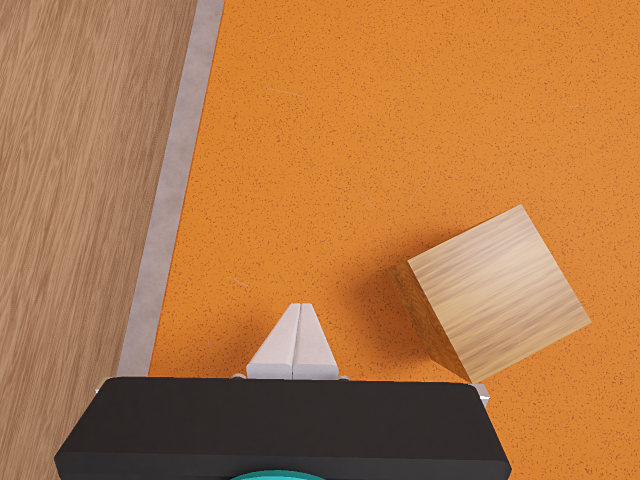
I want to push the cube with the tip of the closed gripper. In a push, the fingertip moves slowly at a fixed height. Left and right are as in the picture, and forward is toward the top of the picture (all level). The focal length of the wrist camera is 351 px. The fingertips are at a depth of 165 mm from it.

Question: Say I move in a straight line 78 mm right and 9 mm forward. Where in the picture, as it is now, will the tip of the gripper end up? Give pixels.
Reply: (465, 294)

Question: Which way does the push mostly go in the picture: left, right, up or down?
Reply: right

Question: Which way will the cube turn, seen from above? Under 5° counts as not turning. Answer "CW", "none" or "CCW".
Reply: none
